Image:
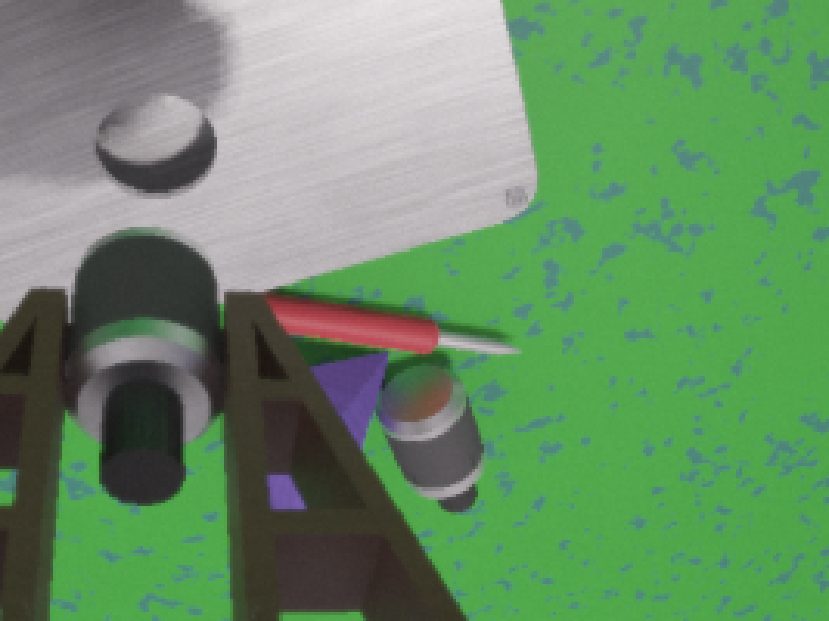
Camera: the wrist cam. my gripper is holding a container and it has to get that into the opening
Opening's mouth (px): (156, 148)
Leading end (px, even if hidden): (146, 276)
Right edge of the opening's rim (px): (217, 149)
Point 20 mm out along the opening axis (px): (155, 210)
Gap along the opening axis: 42.8 mm
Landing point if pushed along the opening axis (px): (149, 130)
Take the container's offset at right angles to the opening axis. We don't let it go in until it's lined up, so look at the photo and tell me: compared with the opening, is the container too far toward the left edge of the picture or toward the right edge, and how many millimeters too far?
Toward the left edge, 1.2 mm
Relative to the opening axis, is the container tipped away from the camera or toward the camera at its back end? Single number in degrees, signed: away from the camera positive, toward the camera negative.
0
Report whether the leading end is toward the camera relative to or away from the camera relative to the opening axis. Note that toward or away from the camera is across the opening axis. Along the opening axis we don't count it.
Toward
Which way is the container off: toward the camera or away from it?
Toward the camera, 3.7 mm.
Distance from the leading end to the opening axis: 3.9 mm
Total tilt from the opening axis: 0°
